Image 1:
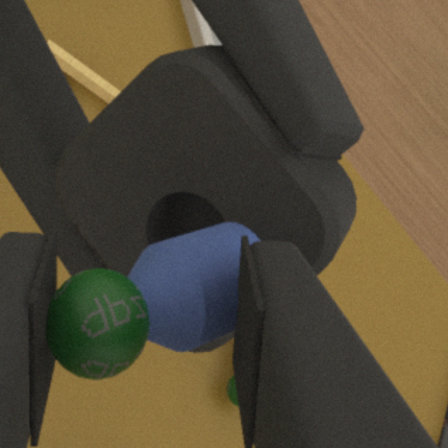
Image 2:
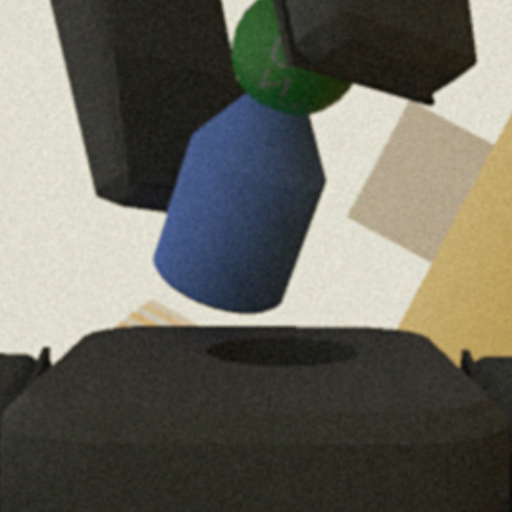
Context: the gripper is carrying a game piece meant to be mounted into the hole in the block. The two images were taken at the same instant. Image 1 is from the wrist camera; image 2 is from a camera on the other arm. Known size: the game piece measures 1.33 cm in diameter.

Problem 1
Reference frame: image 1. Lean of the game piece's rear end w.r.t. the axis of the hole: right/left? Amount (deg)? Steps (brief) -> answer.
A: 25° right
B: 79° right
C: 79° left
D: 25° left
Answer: Leading end at (240, 270)
20 mm back along its center line: (124, 313)
If it were straight, that would be at (184, 335)
The difference has a component of 68.7 px left
At about 8.09 px/mm, that's 68.7 / 8.09 = 8.5 mm
Its rear end leans asin(8.5 / 20) = 25° that way, so its leading end points right
So: D

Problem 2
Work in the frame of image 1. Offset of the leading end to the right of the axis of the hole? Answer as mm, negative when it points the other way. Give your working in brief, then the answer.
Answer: Leading end at (240, 270), hole at (186, 236)
Gap along the axis ≈ 5.2 mm
Pushed straight in, it lands at (251, 257)
Its miss has a component of 65.7 px right
Scale that way ≈ 6.55 px/mm
Offset = 65.7 / 6.55 = 10.0 mm
So: +10.0

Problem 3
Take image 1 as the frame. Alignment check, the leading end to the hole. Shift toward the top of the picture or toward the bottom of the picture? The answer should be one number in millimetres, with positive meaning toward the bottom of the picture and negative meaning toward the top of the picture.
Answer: -1.6
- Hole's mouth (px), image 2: (282, 350)
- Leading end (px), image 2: (217, 280)
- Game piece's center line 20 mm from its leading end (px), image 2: (283, 89)
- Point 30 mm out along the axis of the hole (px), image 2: (285, 13)
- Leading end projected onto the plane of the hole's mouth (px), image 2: (216, 334)
